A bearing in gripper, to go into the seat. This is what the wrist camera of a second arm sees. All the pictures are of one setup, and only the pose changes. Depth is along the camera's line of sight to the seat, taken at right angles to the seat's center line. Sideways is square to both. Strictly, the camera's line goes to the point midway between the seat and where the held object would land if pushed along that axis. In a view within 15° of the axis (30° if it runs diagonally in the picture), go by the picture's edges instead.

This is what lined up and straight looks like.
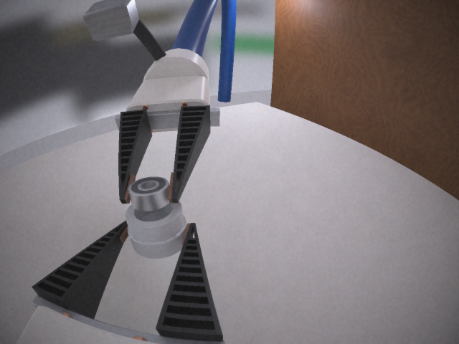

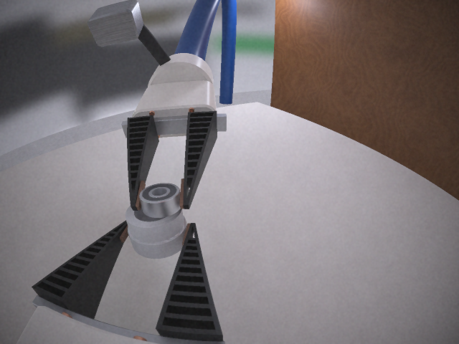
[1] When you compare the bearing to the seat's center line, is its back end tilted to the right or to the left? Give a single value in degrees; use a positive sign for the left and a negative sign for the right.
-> 1

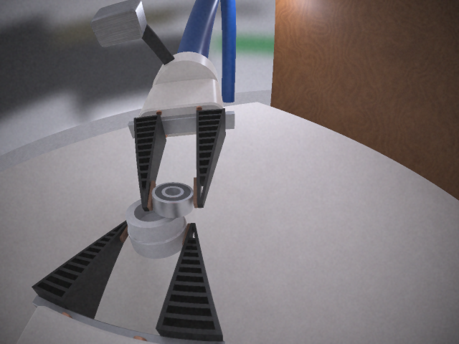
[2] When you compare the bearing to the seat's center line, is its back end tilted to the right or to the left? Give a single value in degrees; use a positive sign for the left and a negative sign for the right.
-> -6

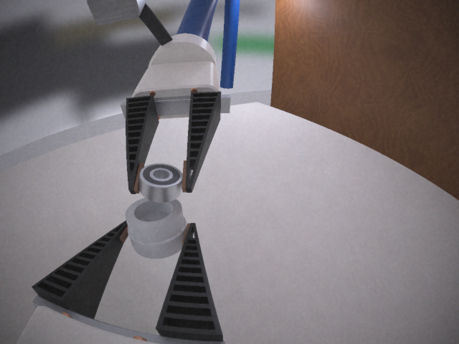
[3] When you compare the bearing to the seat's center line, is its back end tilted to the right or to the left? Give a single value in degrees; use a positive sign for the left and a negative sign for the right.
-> -10
